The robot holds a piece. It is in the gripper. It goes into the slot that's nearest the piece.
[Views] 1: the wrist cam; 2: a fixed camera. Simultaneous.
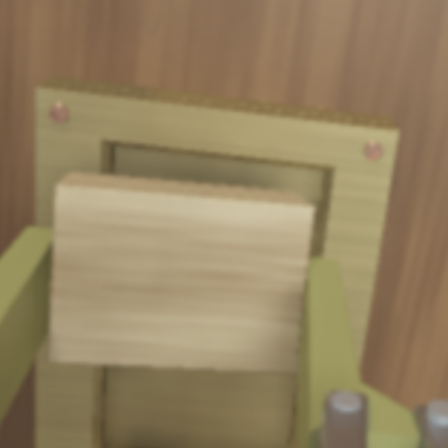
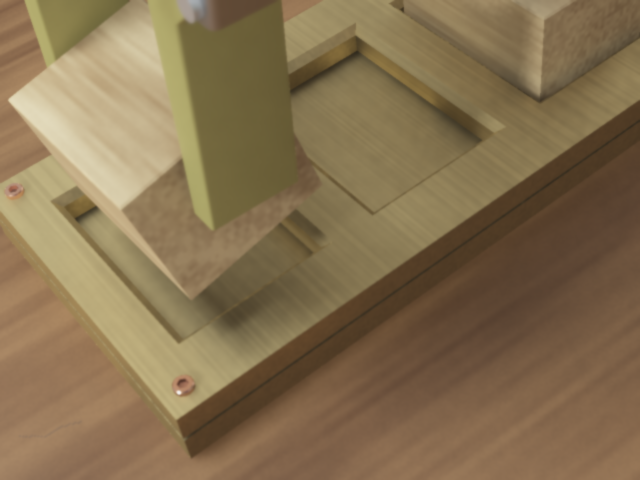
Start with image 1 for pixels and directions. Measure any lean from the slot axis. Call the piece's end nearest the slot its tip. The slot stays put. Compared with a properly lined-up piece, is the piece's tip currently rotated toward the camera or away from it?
The tip is rotated 13.7° away from the camera.
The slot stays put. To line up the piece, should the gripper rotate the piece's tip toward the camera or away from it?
Rotate the tip 13.7° toward the camera.
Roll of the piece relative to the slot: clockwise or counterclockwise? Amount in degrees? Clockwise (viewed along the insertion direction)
0.0°
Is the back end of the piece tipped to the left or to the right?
right
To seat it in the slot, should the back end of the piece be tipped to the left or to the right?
left
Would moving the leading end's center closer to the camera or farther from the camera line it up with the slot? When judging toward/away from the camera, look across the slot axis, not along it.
closer
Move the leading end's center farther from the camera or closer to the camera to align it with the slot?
closer
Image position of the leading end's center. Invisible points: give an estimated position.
[179, 257]
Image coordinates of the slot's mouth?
[213, 232]
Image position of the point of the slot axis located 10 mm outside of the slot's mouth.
[209, 247]
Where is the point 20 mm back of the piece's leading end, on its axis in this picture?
[181, 273]
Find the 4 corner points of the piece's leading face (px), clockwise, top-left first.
[73, 174], [291, 193], [277, 334], [65, 322]
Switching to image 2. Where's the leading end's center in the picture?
[194, 187]
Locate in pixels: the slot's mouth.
[186, 220]
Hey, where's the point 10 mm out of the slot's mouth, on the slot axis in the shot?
[177, 190]
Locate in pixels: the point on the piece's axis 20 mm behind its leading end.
[152, 126]
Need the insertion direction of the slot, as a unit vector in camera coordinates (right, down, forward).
[0.11, 0.65, 0.75]
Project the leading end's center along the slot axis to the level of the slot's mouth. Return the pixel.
[207, 232]
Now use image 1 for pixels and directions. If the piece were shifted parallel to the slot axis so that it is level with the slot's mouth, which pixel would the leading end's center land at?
[186, 235]
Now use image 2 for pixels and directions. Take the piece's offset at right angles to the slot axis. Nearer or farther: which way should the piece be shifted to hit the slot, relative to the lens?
Farther
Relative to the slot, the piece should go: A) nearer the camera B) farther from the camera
B
